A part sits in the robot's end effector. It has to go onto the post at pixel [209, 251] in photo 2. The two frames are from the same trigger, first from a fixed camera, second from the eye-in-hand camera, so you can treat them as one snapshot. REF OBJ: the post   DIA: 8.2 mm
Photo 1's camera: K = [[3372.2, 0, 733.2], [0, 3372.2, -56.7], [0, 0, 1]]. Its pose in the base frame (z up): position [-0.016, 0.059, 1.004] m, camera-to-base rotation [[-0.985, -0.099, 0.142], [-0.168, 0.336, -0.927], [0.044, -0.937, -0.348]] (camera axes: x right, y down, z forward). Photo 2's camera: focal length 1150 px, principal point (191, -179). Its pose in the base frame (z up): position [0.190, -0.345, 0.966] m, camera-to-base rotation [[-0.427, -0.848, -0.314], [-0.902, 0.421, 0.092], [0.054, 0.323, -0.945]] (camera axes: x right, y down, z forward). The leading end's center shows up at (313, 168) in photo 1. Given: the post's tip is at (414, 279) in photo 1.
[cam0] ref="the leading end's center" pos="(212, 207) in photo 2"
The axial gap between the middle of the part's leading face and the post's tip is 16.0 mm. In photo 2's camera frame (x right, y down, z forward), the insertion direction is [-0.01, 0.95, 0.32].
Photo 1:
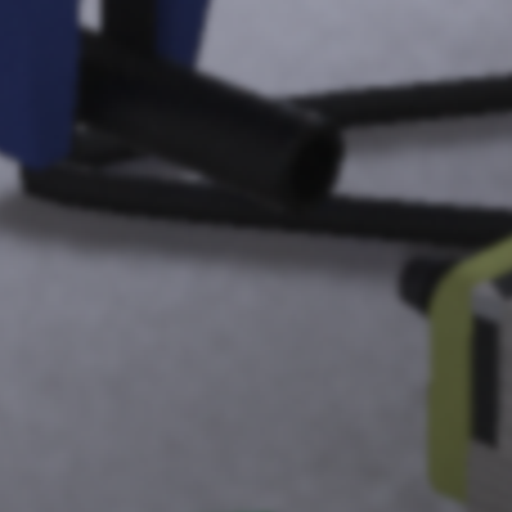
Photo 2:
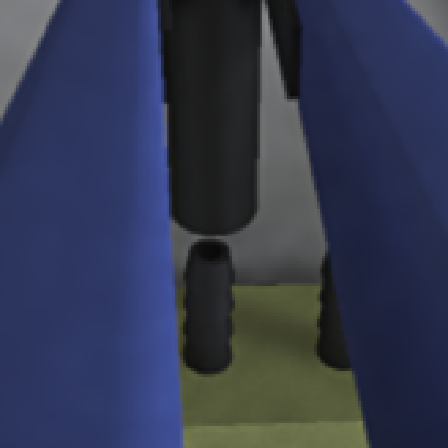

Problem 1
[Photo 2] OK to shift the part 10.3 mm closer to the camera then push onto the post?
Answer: Not yet. That move goes the wrong way. Swing the part's back end 2.3 deg farther from the camera, pivoting on its leading end. Shift the part 10.3 mm farther from the camera. Then push it straight on.
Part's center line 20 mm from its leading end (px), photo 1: (194, 120)
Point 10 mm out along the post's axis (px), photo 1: (352, 255)
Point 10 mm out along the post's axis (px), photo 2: (211, 196)
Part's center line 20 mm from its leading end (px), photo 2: (213, 85)
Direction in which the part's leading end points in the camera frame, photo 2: [0.00, 0.93, 0.36]
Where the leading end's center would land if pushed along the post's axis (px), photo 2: (210, 299)
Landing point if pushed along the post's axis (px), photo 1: (411, 204)

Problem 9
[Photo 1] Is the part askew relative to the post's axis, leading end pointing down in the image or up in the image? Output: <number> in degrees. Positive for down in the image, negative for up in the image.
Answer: 1.4

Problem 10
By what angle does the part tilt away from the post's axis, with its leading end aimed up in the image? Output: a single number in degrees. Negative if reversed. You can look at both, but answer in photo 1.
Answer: -1.4
